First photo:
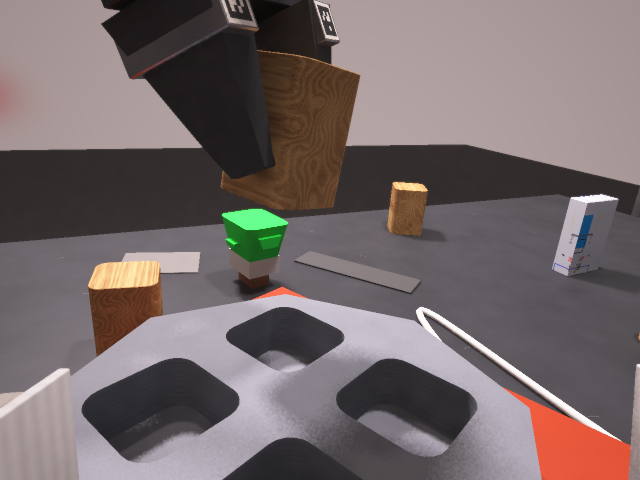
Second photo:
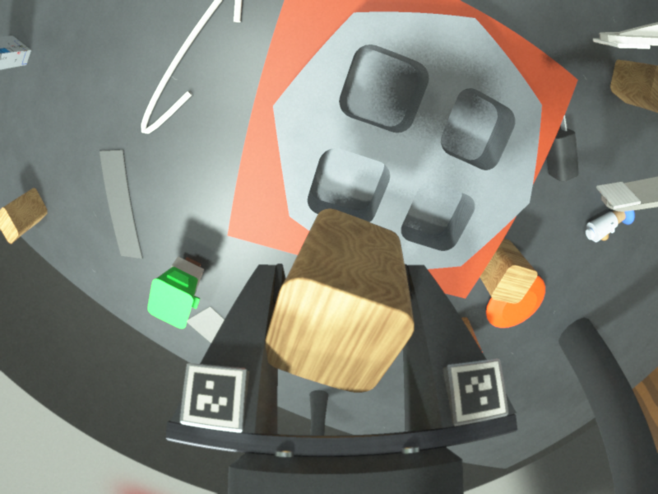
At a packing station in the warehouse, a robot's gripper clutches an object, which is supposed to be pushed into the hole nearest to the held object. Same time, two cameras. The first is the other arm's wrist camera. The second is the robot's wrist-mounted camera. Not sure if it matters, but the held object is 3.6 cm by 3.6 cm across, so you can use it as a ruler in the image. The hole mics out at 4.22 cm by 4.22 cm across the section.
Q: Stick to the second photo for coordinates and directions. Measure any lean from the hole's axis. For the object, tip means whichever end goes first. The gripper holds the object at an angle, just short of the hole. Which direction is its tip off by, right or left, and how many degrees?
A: Right, 6.4 degrees

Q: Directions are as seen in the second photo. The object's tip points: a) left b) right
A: b

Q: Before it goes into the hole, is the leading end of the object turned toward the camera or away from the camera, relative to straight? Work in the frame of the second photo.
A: away

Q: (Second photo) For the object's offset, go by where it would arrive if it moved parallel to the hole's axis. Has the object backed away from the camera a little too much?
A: Yes

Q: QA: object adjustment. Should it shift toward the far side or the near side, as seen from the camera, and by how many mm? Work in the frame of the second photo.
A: Near side, 7.2 mm

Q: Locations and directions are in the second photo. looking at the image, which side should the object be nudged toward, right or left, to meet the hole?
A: right

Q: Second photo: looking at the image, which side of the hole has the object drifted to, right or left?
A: left

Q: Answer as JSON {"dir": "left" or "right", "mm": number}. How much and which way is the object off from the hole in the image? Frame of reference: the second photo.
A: {"dir": "left", "mm": 3.4}

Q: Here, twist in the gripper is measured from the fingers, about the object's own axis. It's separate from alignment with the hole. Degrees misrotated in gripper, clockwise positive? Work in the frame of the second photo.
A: +17.7°

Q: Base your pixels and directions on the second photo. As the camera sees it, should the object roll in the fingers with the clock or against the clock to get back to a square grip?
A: against the clock

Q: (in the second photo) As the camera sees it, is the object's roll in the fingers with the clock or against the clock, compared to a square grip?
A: with the clock
